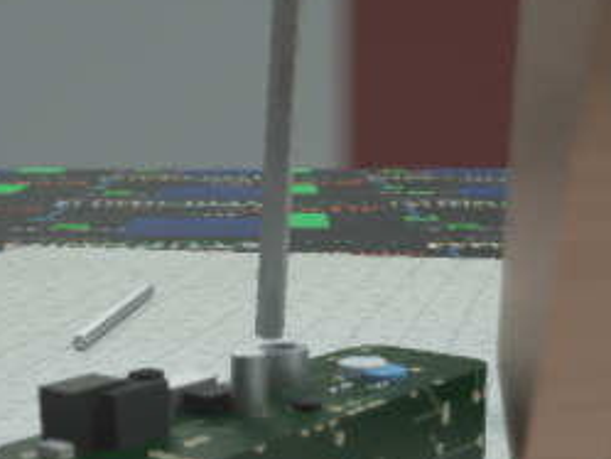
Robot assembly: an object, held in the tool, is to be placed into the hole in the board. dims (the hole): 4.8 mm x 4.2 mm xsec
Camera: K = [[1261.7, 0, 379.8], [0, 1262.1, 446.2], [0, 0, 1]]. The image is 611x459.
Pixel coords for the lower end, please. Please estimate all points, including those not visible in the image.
(269, 337)

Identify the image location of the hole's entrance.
(282, 346)

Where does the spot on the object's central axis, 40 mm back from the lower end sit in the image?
(284, 69)

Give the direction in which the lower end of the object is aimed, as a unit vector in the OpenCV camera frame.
[-0.08, 0.94, 0.32]

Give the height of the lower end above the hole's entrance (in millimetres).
1.0 mm

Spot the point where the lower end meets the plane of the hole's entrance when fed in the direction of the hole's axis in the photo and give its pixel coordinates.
(269, 343)

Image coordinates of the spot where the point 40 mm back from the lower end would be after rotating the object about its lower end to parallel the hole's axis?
(263, 67)

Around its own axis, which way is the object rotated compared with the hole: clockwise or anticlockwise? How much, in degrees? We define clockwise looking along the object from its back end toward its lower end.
Unclear from this view: probably between 10° anticlockwise and 50° anticlockwise. I'd look again from closer, or from another side.

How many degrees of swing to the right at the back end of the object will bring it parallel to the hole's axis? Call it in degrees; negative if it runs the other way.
-4

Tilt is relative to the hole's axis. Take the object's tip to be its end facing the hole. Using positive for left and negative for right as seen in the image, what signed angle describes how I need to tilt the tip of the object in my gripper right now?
-4°
